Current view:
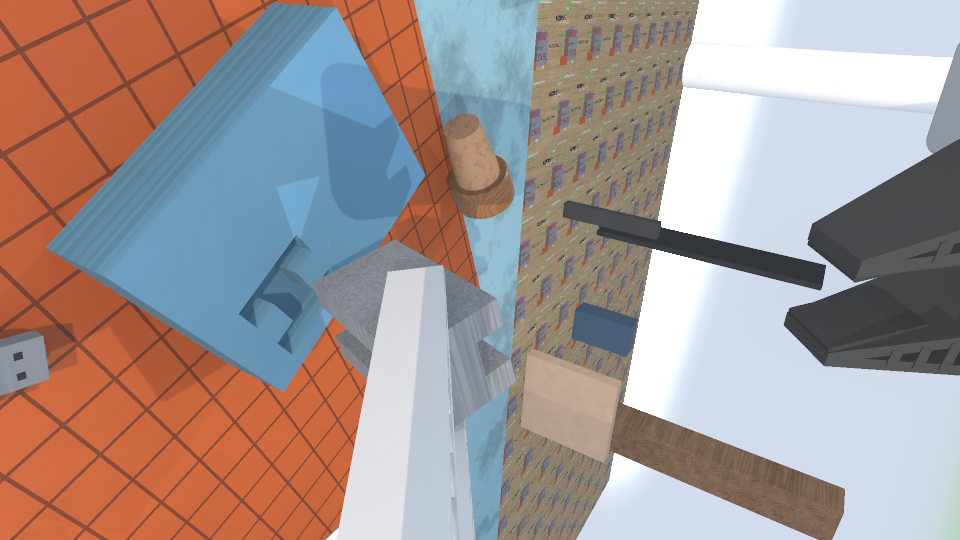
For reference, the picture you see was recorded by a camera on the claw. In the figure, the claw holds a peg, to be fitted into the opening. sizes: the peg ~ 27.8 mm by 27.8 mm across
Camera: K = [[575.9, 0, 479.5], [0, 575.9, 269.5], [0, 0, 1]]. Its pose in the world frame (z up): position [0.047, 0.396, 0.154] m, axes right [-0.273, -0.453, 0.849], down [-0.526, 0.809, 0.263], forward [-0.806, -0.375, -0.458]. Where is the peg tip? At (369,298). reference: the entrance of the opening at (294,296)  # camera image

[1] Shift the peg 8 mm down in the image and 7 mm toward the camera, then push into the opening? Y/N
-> No. Swing the peg's rear end 10.5 degrees up in the image and 18.6 degrees away from the camera, pivoting on its tip. Twist it 21.2 degrees counterclockwise, as seen from its rear end. Then make that move, and push it straight in.
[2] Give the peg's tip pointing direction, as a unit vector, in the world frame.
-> [-0.25, -0.26, -0.93]
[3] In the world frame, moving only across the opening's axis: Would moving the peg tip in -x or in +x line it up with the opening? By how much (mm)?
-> +x, 5 mm
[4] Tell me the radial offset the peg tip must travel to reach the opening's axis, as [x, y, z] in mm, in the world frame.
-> [4.6, 9.4, 0.0]
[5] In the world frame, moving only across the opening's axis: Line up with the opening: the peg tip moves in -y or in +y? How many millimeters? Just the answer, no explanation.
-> +y, 9 mm
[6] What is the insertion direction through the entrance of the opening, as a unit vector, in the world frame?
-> [0.00, 0.00, -1.00]
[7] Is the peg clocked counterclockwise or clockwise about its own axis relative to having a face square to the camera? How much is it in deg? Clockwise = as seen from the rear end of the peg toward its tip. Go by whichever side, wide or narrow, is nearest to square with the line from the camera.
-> clockwise, 26.3 degrees
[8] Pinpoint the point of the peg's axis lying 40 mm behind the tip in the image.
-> (442,355)
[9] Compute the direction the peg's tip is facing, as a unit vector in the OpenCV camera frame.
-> [-0.60, -0.32, 0.73]
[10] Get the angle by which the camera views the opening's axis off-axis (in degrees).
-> 46.8 degrees
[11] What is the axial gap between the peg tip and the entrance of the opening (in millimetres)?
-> 21 mm
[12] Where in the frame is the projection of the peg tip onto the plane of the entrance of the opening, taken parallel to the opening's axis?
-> (319,279)
